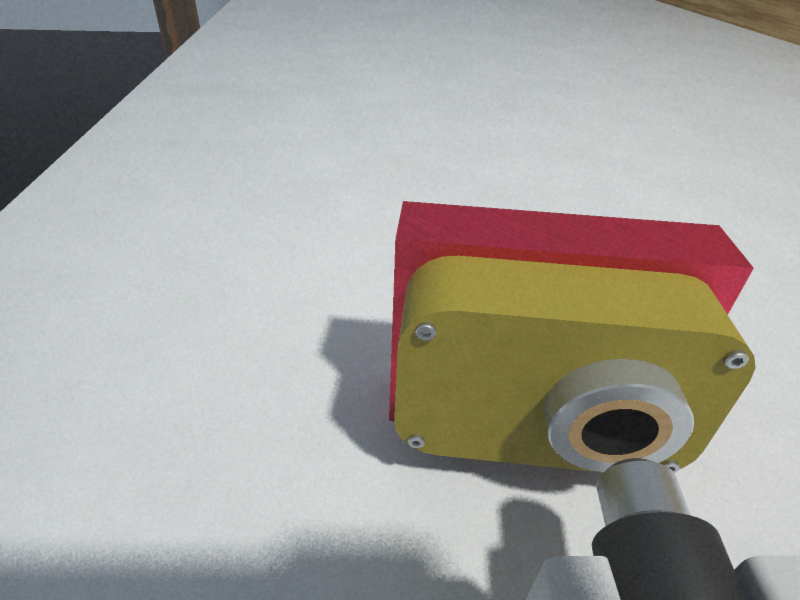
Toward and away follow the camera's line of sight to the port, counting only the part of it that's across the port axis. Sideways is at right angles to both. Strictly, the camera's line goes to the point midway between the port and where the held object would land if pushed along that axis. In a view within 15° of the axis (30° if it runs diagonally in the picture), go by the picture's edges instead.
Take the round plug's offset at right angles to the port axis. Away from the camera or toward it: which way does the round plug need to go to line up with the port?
toward
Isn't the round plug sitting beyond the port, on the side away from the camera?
Yes
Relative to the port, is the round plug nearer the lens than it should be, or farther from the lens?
Farther
